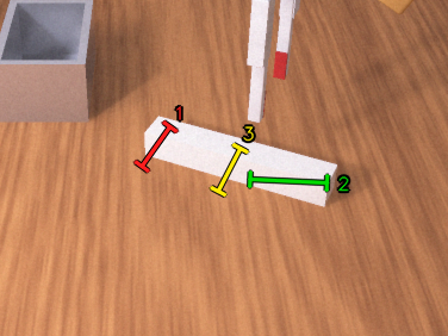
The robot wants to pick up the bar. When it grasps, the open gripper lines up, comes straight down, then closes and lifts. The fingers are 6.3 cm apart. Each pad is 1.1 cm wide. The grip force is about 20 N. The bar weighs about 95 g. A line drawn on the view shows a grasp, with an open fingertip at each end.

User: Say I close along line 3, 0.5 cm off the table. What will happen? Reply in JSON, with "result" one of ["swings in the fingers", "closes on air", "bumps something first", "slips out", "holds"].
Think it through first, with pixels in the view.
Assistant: Open fingertips: (218, 191) and (240, 148)
Way in: clear.
The fingers overlap it by 1.9 cm from their tips.
Width at the pads: 2.7 cm
Once gripped, the pads press on it head-on.
Weight: about 95 g
Center of mass: (238, 159), 0.5 cm horizontally from the middle of where it's gripped
The pads can hold that.
Answer: {"result": "holds"}
